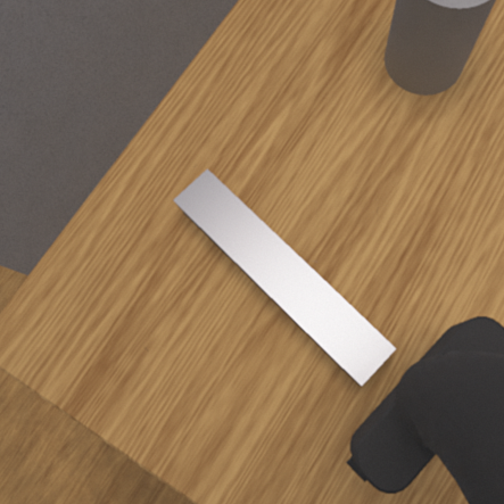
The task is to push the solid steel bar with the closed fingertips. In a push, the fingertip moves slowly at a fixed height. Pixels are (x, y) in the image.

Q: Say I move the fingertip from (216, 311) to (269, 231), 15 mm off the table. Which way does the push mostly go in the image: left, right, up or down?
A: up

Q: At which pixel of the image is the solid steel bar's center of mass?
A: (282, 276)

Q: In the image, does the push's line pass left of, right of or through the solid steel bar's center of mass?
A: Left of it

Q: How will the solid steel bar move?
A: It slides, and turns clockwise by about 25° (seen from above).
